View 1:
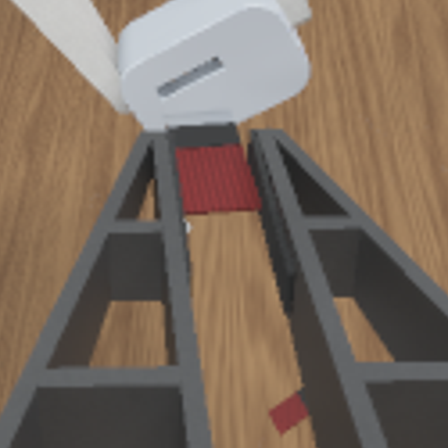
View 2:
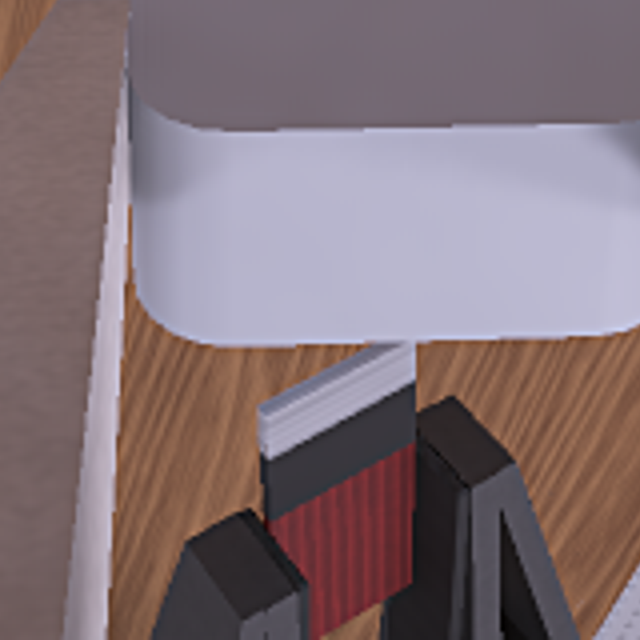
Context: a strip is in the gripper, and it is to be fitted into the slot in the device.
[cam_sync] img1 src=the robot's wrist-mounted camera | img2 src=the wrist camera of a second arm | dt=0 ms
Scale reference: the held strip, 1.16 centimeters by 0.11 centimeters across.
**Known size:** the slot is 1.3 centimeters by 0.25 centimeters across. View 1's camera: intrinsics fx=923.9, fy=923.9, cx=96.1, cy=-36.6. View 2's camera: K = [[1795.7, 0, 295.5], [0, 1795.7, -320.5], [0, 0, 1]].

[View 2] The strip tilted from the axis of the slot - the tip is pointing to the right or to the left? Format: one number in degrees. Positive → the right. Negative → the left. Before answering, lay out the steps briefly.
Tip at (338, 370)
20 mm back along its center line: (342, 572)
If it were straight, that would be at (330, 581)
The difference has a component of 11.2 px to the right
At about 14.32 px/mm, that's 11.2 / 14.32 = 0.8 mm
Its tail end leans asin(0.8 / 20) = 2° that way, so its tip points to the left
Answer: -2
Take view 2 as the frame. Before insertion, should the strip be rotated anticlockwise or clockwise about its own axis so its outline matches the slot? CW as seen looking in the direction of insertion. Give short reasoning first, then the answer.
Across its tip, its midline runs from (261, 411) to (411, 332)
Matched to the slot, that would run from (248, 376) to (427, 365)
So it's rolled about 29° clockwise
Answer: Anticlockwise
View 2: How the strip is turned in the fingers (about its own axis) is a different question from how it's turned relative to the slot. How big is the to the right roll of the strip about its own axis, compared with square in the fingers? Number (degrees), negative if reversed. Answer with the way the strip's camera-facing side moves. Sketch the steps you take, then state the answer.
Across its tip, its midline runs from (261, 411) to (411, 332)
Square in the fingers, that would run from (262, 413) to (409, 330)
So it's rolled about 2° to the left
Answer: -2
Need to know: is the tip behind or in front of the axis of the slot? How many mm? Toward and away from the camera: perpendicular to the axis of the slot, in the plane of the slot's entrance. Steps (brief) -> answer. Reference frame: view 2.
View 2: tip at (338, 370), slot at (339, 248)
View 1: tip at (197, 113), slot at (189, 79)
Let g be the gap along the axis, d the offset away from view 2's camera, and s the offset to the right in view 2
s ≈ 0.1 mm
In view 2 it looks 7.6 mm out along the axis: 0.73 g - 0.68 d = 7.6
In view 1 it looks 6.1 mm out along the axis: 0.54 g + 0.75 d - 0.38 s = 6.1
Solving: g = 10.8 mm, d = 0.4 mm
Answer: 0.4 mm behind
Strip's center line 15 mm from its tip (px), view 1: (211, 168)
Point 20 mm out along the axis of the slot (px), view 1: (200, 144)
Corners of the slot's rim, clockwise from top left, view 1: (155, 90), (217, 58), (224, 67), (162, 99)
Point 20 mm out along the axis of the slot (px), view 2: (332, 477)
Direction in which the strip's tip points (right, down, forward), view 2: [-0.03, -0.88, -0.47]
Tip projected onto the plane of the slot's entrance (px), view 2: (342, 243)
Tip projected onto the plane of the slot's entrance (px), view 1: (191, 80)
